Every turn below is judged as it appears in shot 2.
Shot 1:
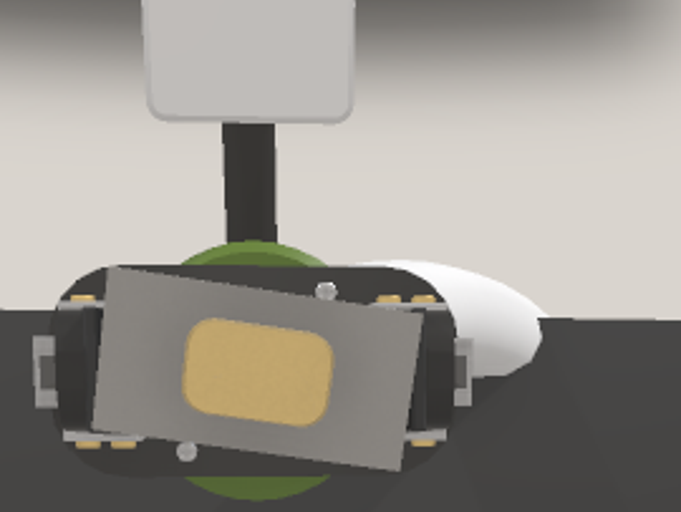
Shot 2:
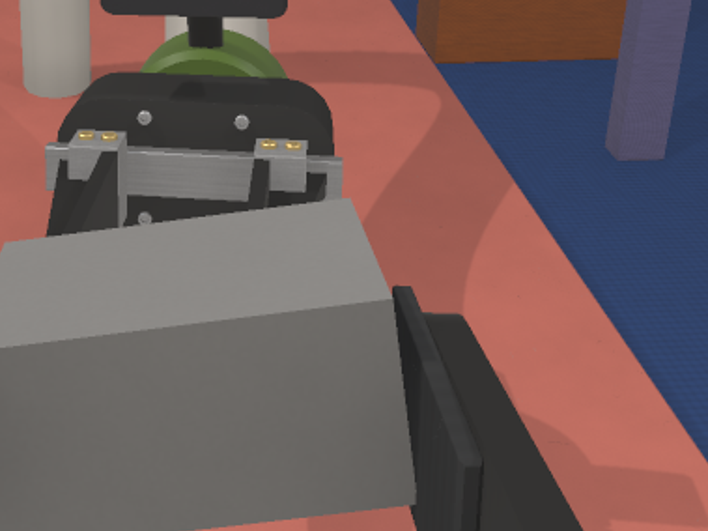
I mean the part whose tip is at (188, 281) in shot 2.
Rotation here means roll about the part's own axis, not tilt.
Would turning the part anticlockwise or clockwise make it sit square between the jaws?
Clockwise

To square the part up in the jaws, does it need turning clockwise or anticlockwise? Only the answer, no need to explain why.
Clockwise
